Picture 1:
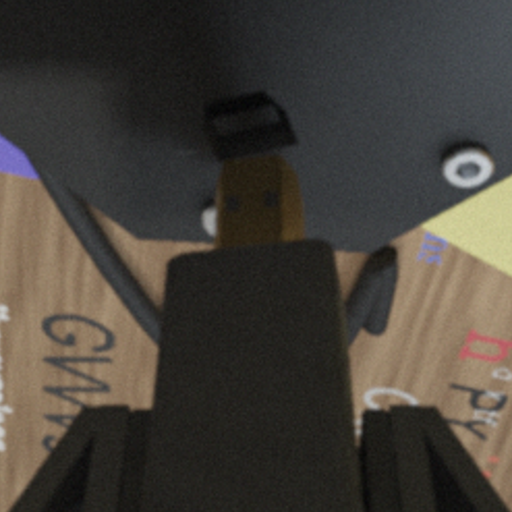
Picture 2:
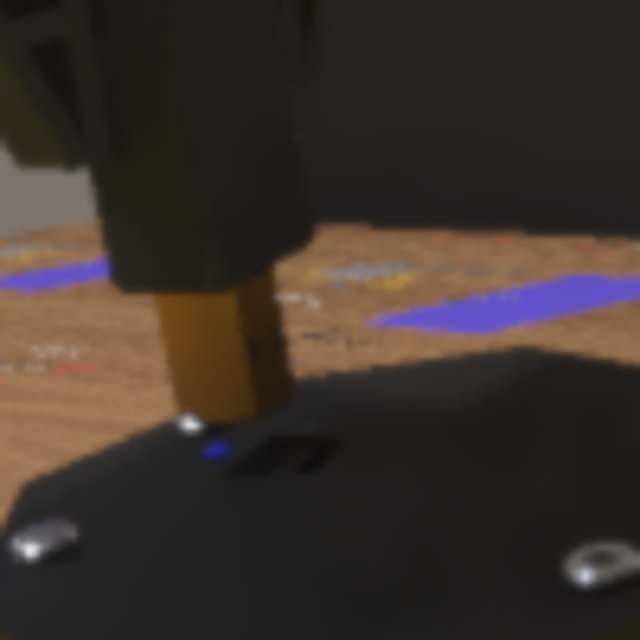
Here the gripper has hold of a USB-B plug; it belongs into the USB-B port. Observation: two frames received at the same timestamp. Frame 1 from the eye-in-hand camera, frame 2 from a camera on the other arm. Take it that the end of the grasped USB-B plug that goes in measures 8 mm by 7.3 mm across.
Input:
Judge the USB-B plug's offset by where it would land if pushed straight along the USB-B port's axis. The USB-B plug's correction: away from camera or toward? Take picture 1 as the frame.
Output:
Toward the camera.

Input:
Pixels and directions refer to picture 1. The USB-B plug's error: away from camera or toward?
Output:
Away from the camera.

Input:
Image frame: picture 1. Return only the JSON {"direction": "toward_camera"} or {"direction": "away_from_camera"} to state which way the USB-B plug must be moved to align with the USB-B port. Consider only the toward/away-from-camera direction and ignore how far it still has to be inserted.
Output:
{"direction": "toward_camera"}

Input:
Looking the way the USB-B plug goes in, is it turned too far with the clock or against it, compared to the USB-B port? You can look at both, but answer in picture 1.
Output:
With it

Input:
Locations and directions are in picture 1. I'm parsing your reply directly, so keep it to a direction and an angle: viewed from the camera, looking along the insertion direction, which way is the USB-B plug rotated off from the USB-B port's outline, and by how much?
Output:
clockwise 8°

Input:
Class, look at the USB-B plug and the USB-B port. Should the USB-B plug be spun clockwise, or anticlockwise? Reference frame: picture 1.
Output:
anticlockwise

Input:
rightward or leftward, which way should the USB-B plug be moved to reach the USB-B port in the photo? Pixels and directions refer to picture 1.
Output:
leftward

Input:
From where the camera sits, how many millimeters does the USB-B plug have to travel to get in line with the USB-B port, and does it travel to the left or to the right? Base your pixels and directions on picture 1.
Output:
1 mm, to the left

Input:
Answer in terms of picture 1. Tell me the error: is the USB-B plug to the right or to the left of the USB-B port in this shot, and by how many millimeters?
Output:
To the right, 1 millimeter
